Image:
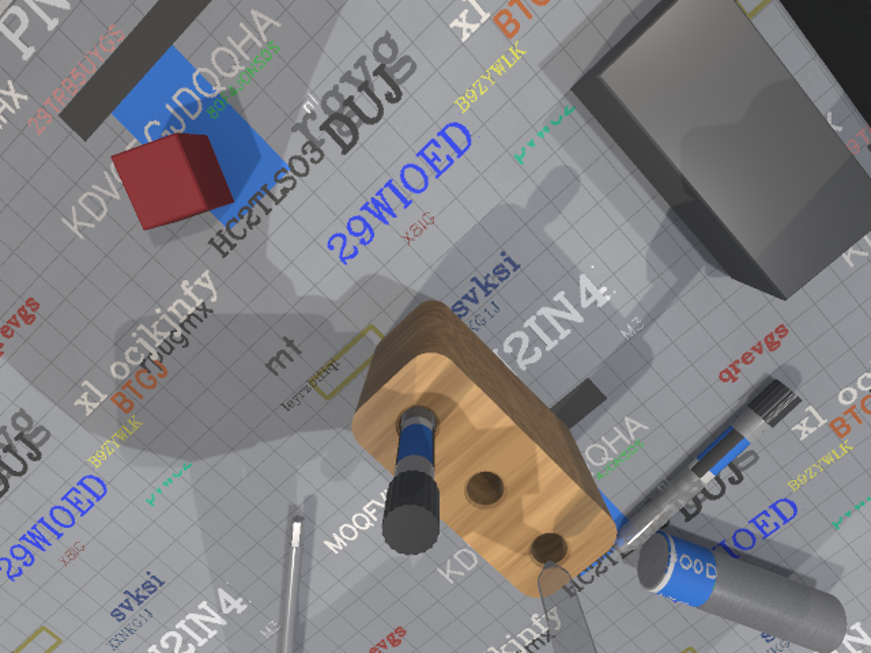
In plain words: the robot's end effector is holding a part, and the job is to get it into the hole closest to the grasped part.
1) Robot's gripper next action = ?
Swing the part's rear end 4° away from the viewer, pivoting on its tip. Move the part 1.1 mm to the right and 0.9 mm away from the viewer. Then guide it straight in.
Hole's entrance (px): [549, 550]
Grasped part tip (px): [549, 564]
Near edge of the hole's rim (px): [545, 535]
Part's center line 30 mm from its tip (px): [573, 645]
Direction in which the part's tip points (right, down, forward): [0.01, -0.20, 0.98]
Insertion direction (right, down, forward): [0.00, -0.26, 0.96]
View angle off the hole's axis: 36°
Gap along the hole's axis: 6.6 mm
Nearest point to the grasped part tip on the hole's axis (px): [554, 566]
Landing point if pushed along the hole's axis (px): [545, 549]
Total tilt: 4°
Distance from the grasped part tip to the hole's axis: 1.4 mm
